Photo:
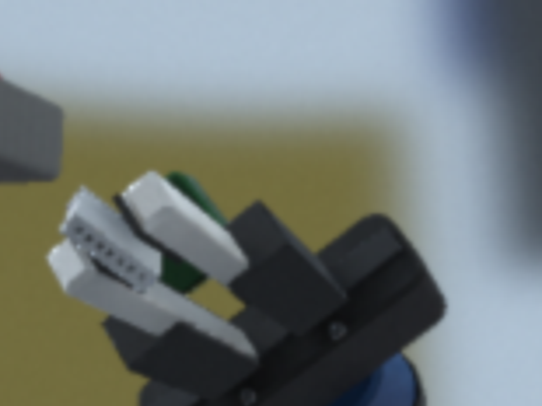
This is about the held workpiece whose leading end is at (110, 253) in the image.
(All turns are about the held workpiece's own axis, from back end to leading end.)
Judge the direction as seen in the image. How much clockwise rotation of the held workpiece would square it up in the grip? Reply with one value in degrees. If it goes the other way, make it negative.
12.7
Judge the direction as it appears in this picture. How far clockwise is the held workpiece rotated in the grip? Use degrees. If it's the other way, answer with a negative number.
-12.7
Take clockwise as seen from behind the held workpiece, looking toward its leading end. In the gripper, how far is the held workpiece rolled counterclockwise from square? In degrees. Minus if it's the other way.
-12.7
